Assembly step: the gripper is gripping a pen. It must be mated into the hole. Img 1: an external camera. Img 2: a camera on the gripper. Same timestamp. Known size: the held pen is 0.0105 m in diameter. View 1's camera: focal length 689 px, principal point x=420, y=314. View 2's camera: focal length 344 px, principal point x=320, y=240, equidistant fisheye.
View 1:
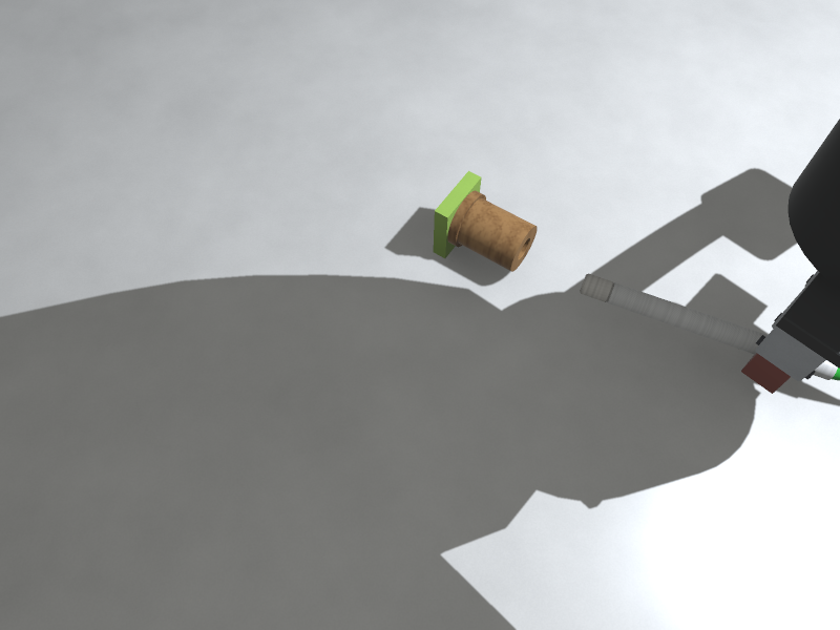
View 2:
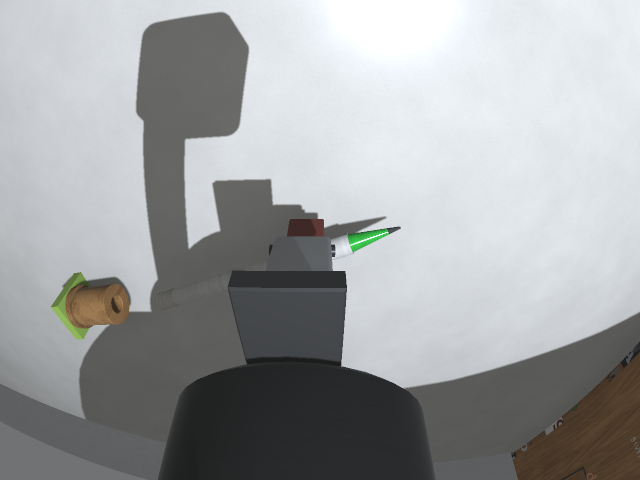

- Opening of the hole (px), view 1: x=524, y=249
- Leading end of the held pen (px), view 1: x=582, y=282
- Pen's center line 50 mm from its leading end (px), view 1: x=684, y=318
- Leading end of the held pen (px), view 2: x=159, y=301
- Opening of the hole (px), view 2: x=117, y=304
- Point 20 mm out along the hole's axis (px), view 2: x=141, y=301
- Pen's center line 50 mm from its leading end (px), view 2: x=228, y=281
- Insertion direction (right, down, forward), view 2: [-0.98, 0.15, 0.10]
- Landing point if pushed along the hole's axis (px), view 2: x=118, y=305
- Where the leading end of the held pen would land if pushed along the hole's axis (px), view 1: x=522, y=251
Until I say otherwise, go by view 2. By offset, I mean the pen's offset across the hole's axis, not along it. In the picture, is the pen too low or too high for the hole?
It's too low in the picture.
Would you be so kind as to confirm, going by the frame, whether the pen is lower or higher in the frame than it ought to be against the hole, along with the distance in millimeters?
Lower, 1 mm
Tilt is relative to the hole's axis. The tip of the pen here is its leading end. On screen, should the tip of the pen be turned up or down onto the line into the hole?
up
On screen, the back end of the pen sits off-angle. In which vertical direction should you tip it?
Down
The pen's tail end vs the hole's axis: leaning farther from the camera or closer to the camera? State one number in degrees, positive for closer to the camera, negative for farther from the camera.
7
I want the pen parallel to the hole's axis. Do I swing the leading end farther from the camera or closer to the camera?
Closer
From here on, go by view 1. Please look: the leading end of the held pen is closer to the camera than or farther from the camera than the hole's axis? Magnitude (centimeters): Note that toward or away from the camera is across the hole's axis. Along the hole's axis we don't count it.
Closer, 0.1 cm
